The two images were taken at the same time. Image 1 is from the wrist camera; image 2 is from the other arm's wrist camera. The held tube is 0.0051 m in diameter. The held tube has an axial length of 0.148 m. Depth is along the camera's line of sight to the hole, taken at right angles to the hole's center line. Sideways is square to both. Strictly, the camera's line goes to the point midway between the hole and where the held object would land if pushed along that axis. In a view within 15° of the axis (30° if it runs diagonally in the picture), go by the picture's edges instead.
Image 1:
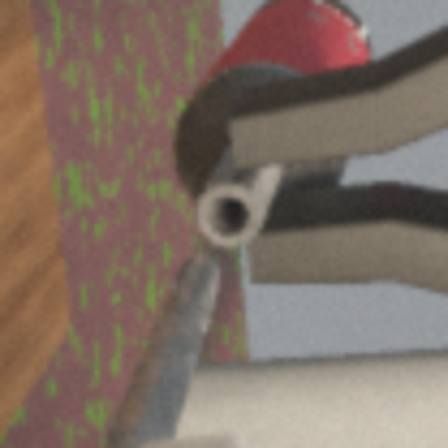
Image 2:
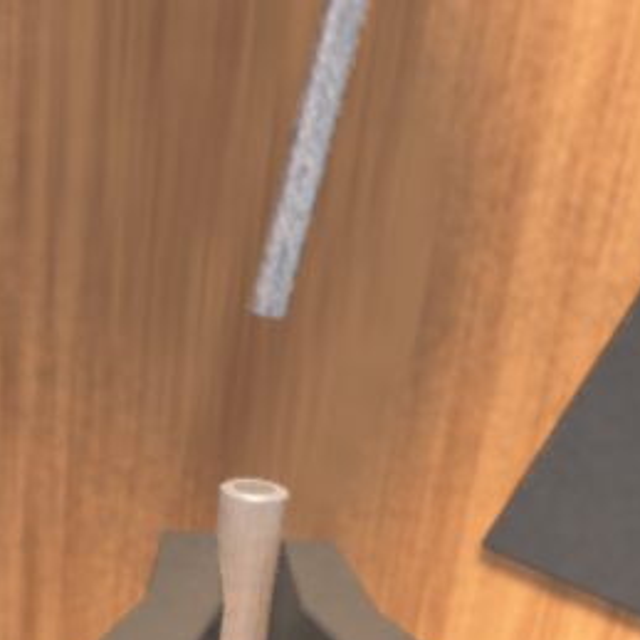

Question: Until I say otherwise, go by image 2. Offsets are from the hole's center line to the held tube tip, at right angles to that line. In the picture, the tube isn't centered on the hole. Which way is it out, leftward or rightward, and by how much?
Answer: Leftward, 1.3 mm

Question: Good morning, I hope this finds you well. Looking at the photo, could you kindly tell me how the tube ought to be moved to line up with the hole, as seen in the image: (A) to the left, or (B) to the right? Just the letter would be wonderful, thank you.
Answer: B

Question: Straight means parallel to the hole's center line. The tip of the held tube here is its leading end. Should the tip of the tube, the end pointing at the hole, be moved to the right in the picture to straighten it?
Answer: Yes

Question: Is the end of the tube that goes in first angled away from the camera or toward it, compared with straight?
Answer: away
